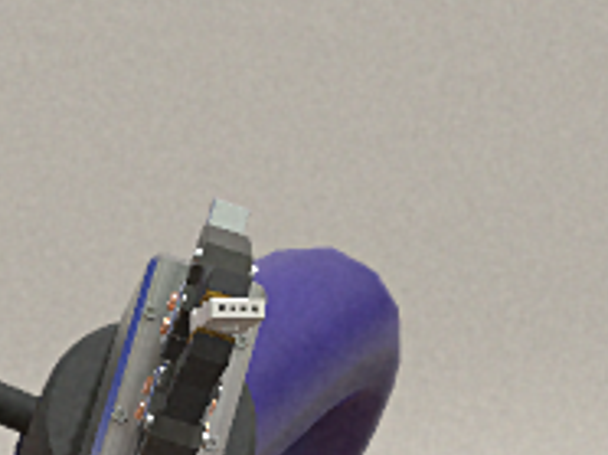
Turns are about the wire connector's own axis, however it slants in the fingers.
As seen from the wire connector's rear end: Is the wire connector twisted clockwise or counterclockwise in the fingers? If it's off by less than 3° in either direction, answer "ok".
clockwise
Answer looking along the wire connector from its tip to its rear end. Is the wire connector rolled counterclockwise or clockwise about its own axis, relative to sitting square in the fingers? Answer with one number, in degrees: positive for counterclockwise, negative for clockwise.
18
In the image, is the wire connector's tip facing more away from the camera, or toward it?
toward
